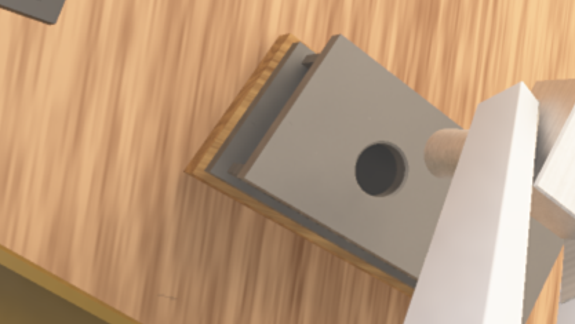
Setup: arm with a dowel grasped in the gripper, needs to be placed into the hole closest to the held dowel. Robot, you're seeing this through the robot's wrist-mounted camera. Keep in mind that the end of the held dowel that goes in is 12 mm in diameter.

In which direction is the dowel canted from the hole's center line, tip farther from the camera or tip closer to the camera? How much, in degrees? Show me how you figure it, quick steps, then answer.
If it were straight, the dowel would be seen about 32° from end-on
It's seen about 31° from end-on
Its back end leans 32 - 31 = 1° closer to the camera, so its tip points farther from the camera
=> Farther, 1°
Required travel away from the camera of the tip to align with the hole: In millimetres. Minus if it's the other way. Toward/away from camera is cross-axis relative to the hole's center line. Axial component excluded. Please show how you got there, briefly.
Tip at (446, 154), hole at (381, 170)
Gap along the axis ≈ 29.3 mm
Pushed straight in, it lands at (387, 150)
Its miss has a component of 3.9 px farther from the camera
Scale that way ≈ 3.49 px/mm
Offset = 3.9 / 3.49 = 1.1 mm
=> -1.1
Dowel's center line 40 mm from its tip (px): (553, 161)
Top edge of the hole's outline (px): (384, 143)
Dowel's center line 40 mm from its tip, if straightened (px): (553, 161)
